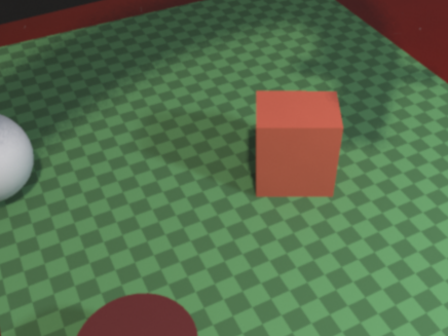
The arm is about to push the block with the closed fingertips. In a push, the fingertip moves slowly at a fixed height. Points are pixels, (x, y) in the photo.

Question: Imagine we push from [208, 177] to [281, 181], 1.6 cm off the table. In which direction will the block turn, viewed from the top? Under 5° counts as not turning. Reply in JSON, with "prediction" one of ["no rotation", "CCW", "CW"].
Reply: {"prediction": "CCW"}
